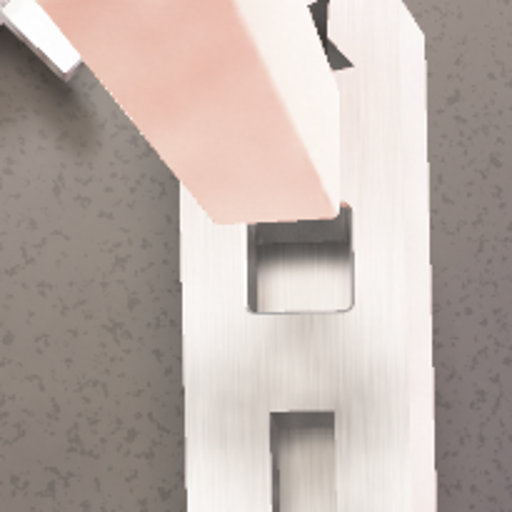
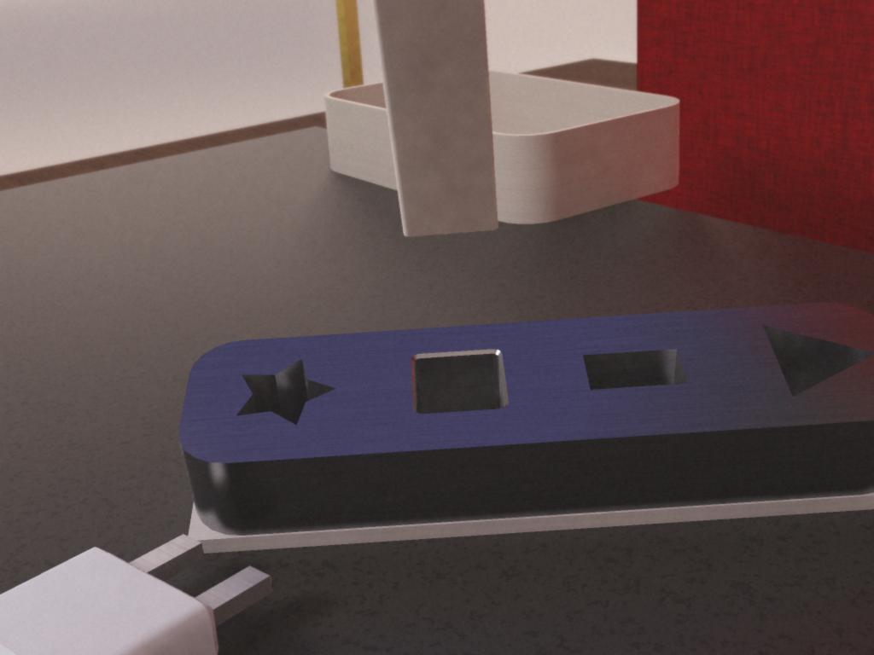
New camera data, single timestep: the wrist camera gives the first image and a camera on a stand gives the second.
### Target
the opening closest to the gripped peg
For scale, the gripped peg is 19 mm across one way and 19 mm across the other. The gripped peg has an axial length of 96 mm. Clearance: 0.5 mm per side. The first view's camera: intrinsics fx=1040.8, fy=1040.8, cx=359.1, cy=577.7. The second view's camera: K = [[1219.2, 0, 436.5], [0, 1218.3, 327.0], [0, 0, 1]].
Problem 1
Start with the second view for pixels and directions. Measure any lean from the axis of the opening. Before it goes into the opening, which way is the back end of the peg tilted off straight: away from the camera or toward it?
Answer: The back end is tilted 9° toward the camera.

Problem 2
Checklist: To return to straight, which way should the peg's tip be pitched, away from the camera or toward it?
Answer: The tip should be pitched 9° toward the camera.

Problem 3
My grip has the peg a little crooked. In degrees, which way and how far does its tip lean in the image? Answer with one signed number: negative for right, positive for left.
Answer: -2°

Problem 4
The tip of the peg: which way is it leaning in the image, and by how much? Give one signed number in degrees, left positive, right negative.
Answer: -2°

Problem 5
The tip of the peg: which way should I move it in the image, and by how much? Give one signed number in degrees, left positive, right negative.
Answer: 2°
